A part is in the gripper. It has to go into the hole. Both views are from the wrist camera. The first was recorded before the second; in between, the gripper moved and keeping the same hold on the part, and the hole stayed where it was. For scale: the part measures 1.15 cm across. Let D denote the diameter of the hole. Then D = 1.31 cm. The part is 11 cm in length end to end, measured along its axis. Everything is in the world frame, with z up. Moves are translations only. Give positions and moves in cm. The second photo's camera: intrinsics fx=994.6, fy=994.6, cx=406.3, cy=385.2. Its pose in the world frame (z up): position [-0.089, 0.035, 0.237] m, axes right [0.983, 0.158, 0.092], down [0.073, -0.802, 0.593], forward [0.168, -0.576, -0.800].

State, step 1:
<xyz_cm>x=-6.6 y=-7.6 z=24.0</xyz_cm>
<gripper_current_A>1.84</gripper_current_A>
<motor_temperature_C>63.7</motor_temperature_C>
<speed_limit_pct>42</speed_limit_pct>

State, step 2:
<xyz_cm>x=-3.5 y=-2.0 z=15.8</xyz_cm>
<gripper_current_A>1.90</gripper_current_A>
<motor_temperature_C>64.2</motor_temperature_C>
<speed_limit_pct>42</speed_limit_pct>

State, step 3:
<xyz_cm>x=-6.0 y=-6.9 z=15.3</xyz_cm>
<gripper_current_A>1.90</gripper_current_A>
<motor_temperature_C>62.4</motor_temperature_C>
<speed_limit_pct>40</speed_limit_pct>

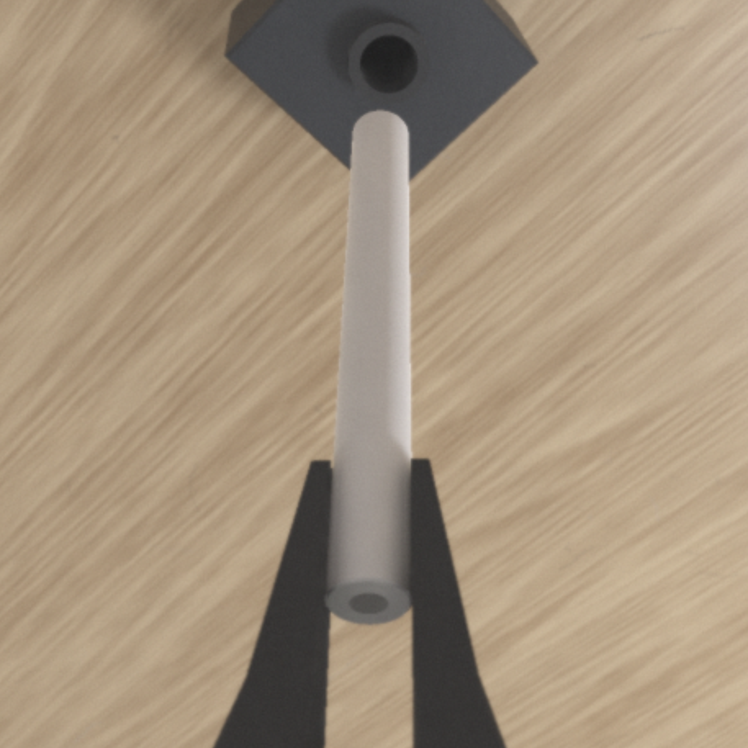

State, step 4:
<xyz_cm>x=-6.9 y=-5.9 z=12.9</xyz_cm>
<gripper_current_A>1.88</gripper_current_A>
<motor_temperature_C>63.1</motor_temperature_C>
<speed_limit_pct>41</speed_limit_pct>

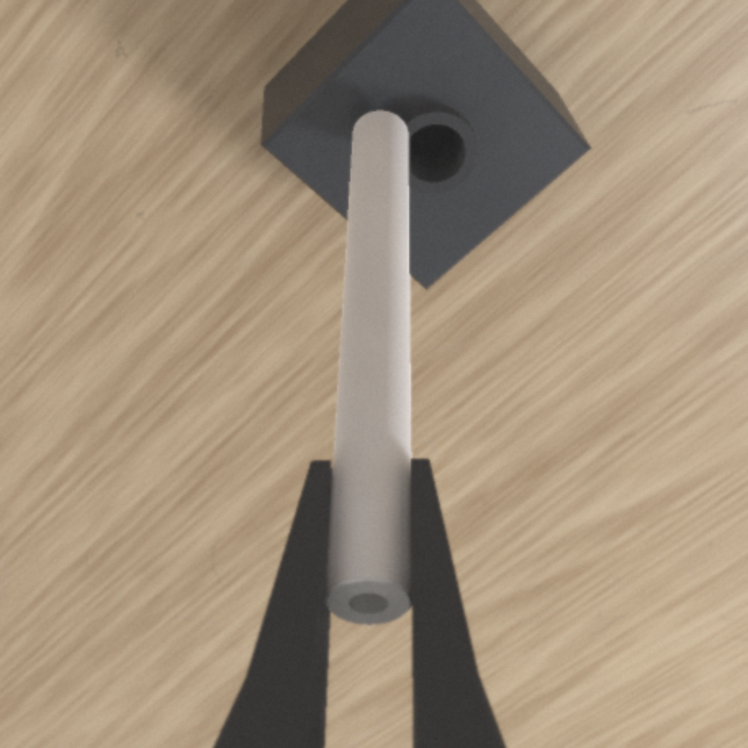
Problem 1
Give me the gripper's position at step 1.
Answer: x=-6.6 y=-7.6 z=24.0
